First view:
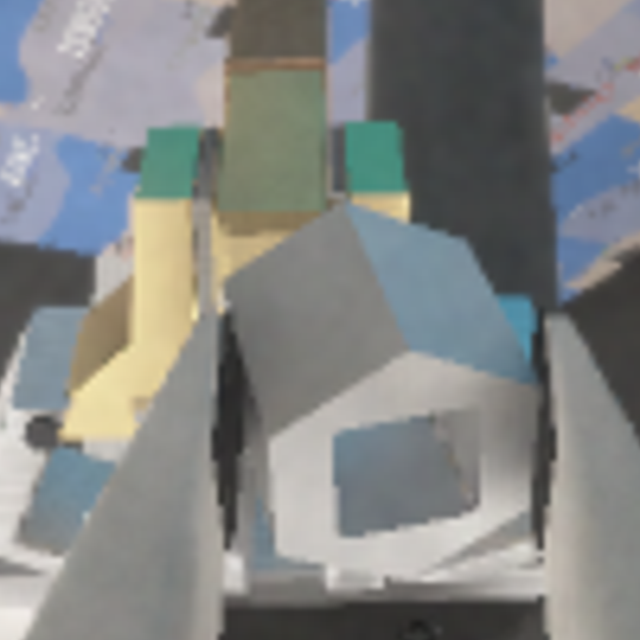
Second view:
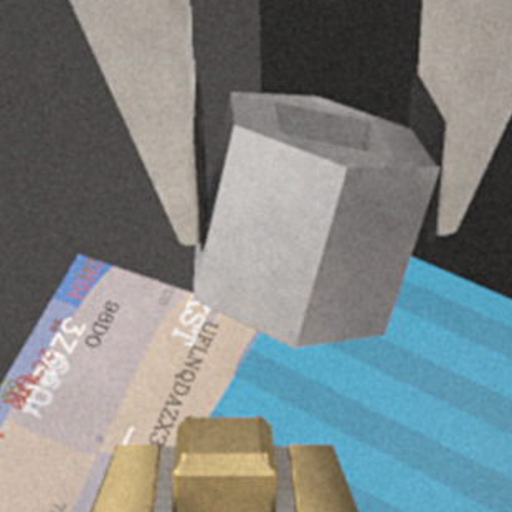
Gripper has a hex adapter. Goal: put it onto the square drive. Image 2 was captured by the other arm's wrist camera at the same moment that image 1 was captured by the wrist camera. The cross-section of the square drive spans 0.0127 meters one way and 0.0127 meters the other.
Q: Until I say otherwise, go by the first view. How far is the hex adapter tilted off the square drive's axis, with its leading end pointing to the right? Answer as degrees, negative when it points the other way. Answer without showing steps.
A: -13
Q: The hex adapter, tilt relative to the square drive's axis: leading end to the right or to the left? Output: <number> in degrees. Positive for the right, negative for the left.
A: -13
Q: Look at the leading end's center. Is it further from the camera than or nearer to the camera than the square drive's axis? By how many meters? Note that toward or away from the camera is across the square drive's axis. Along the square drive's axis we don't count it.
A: nearer, 0.0048 m
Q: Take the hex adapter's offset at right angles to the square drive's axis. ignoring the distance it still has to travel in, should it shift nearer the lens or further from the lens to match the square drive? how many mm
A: further from the lens, 4.8 mm
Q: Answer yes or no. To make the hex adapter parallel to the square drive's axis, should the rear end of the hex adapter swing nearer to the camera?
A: yes
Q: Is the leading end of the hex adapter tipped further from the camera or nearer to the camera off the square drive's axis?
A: nearer
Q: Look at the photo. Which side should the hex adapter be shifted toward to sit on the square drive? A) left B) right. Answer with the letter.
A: A
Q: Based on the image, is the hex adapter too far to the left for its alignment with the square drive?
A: No
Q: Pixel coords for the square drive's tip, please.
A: (270, 271)
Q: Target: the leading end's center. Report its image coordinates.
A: (345, 316)
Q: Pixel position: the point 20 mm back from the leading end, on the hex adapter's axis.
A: (400, 453)
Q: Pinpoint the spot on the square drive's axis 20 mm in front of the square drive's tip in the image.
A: (266, 370)
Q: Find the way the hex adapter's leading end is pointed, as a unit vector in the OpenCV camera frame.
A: [-0.26, -0.63, 0.73]
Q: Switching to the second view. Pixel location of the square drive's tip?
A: (224, 434)
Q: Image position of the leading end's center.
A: (285, 292)
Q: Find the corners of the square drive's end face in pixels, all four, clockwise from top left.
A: (185, 414), (263, 414), (267, 456), (181, 456)
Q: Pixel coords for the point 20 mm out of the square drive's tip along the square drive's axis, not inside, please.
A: (224, 288)
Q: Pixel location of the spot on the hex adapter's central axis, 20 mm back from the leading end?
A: (325, 148)
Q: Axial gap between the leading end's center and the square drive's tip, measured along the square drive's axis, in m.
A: 0.0177 m
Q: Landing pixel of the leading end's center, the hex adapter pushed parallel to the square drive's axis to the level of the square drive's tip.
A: (282, 416)
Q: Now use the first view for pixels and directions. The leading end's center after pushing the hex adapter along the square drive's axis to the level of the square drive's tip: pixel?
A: (341, 232)
